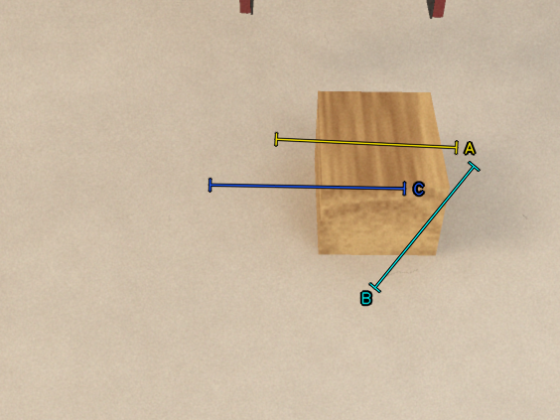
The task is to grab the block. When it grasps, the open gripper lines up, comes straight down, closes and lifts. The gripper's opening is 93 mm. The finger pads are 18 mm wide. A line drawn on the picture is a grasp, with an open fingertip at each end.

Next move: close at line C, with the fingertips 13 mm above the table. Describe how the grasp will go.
A finger hits the block on the way in.
